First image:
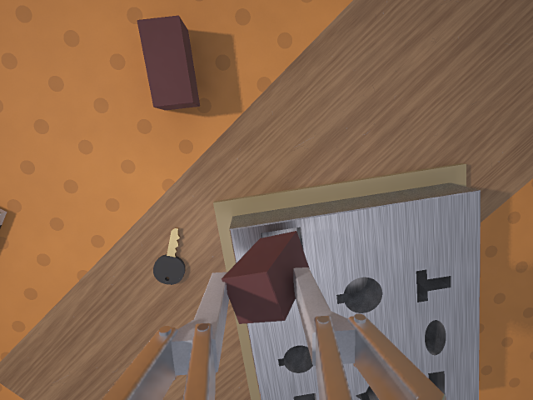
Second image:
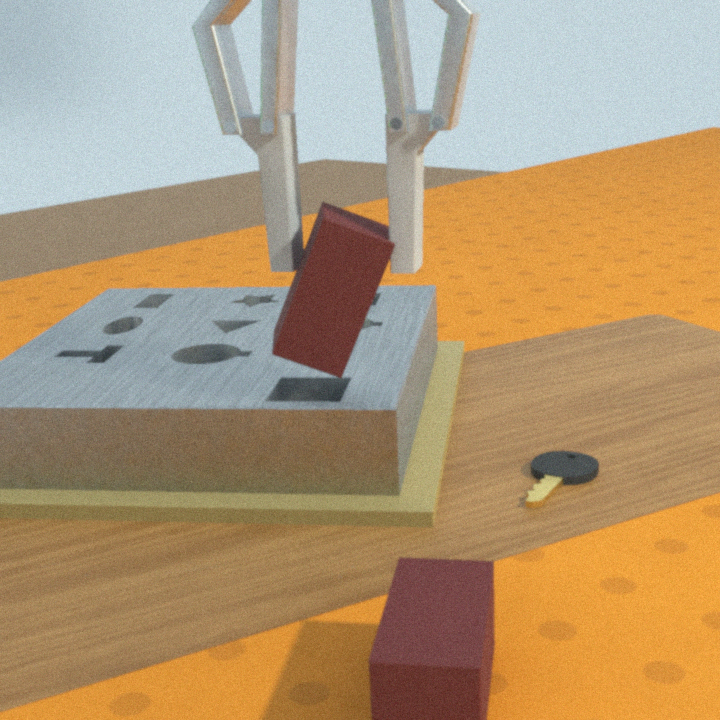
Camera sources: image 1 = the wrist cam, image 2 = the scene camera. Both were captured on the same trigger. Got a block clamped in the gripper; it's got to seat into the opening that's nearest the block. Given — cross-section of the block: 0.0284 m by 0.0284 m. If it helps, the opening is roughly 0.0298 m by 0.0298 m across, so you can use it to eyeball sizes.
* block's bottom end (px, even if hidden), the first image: x=284, y=252
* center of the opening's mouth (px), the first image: x=283, y=248
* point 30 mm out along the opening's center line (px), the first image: x=287, y=266
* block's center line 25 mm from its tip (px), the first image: x=272, y=270
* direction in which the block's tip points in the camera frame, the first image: [0.36, -0.28, 0.89]
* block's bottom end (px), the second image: x=306, y=354
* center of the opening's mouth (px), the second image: x=309, y=389
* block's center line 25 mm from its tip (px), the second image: x=328, y=297
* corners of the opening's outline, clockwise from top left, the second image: x=281, y=377, x=351, y=377, x=340, y=401, x=265, y=401
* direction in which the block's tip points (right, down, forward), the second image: [-0.36, 0.88, 0.31]
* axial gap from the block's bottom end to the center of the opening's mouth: 15.7 mm
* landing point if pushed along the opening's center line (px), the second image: x=308, y=391
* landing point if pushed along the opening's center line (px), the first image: x=282, y=244
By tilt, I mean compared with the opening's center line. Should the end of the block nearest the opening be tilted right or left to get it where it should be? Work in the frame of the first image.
left
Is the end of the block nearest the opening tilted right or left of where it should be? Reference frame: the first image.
right
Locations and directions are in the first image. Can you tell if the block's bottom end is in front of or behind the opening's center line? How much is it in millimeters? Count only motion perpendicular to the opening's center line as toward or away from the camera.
3.3 mm in front
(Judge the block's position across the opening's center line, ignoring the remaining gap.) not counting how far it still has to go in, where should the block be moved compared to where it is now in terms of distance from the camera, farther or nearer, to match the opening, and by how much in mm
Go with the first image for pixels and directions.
farther, 3.3 mm
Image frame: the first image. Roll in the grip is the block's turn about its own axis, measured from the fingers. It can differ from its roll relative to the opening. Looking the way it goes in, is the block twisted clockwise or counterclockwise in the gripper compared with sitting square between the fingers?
It's twisted counterclockwise in the gripper.
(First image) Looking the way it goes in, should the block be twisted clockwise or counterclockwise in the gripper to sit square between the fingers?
It should be twisted clockwise in the gripper.
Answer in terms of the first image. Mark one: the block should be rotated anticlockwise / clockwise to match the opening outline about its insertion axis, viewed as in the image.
clockwise
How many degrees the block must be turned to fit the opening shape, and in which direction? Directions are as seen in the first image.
11.3° clockwise
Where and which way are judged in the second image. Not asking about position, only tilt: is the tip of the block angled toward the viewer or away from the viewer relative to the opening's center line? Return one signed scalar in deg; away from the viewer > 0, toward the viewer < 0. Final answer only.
3.7
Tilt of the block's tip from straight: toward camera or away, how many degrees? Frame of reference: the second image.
Away, 3.7°
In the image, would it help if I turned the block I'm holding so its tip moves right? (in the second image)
Yes
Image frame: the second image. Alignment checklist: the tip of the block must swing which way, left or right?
right
